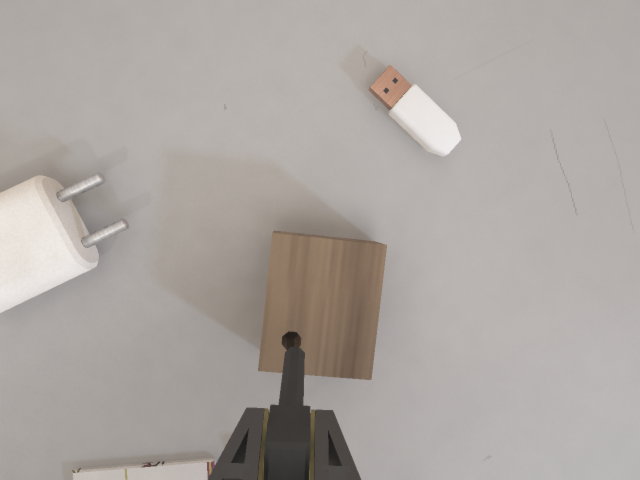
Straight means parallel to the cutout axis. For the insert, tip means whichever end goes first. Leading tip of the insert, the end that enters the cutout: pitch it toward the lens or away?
Away

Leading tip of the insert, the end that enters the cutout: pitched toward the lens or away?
Toward the lens

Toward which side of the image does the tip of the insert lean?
Right

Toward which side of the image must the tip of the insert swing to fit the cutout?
Left

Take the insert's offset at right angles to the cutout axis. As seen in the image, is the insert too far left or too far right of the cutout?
Too far right

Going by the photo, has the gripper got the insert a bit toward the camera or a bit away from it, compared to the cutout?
A bit away from the camera, 0.9 mm.

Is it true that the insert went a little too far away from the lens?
Yes
